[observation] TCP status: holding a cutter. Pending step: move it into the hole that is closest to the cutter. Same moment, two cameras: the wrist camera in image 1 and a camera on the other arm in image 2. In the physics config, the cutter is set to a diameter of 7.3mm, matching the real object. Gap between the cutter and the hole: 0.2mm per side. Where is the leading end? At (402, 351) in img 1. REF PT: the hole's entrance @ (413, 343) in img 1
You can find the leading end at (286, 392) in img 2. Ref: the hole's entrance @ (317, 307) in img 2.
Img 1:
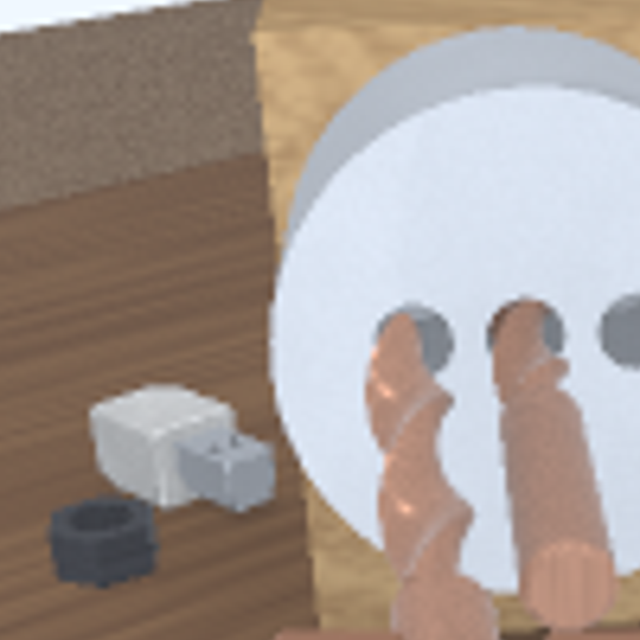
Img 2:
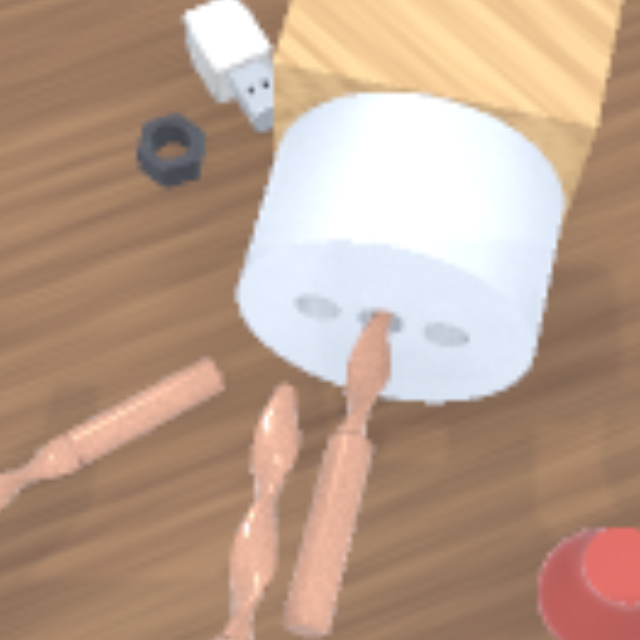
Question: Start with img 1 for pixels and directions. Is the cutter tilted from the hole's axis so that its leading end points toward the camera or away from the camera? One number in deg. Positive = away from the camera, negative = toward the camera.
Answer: -6.6
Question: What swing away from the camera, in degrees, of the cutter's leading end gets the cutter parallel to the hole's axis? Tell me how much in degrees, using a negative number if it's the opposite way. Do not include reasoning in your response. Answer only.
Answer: 6.6
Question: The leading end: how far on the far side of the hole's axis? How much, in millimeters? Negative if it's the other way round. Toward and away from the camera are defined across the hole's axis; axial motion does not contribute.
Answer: -5.9
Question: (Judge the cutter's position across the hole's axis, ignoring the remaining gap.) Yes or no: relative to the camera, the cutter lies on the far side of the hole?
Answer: No
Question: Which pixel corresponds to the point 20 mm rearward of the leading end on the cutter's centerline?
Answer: (420, 467)
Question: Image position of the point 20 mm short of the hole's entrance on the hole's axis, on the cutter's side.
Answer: (415, 421)
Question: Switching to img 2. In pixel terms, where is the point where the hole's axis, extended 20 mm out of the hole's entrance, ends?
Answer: (288, 414)
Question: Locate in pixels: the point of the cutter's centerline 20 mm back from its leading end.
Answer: (262, 513)
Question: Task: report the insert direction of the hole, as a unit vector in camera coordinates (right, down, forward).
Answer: [0.24, -0.91, 0.33]
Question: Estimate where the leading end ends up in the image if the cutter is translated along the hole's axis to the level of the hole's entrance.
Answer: (314, 288)
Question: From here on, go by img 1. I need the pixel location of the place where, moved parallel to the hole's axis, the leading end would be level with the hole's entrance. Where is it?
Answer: (402, 282)
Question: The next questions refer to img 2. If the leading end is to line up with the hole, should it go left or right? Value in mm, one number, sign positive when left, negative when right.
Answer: -1.3
